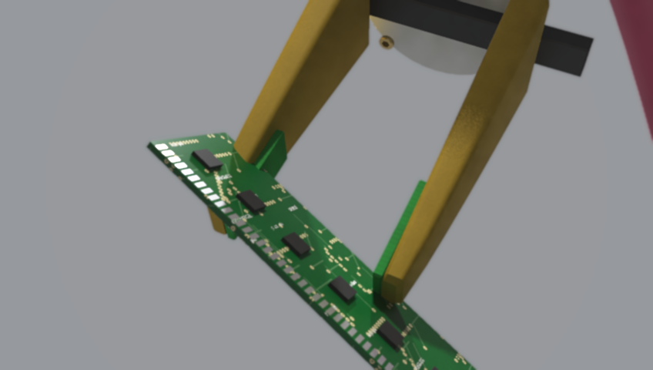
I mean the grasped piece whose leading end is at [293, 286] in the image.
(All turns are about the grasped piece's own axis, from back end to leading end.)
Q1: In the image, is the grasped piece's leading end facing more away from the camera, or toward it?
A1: toward
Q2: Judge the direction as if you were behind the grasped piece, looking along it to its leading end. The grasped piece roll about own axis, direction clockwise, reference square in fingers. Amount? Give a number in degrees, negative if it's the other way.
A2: -23
